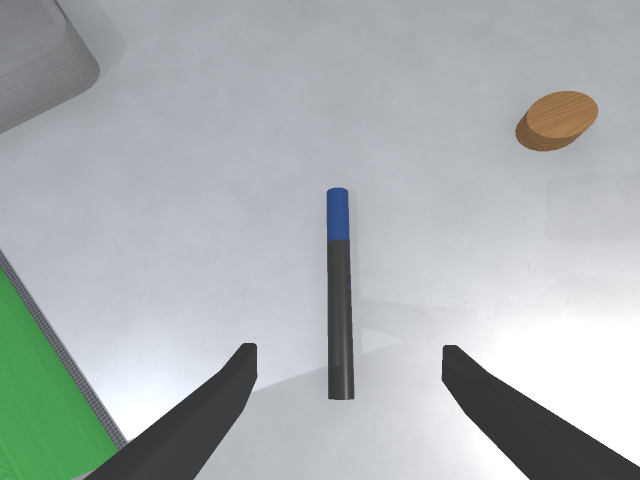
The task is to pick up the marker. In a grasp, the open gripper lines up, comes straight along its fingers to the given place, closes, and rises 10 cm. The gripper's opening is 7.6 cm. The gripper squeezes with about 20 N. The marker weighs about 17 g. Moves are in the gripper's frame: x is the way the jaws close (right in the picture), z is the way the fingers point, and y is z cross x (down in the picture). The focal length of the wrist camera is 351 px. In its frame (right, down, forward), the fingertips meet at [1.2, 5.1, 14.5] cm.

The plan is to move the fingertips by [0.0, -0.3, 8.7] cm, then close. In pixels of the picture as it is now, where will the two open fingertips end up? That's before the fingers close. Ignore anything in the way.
[283, 301] and [398, 302]

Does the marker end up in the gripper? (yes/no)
yes

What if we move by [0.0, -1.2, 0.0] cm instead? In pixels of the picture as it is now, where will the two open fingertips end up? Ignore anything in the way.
[256, 334] and [442, 335]

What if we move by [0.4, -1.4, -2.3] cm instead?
[254, 349] and [475, 352]

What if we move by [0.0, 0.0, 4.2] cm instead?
[272, 327] and [415, 329]

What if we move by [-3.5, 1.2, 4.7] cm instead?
[211, 345] and [349, 346]
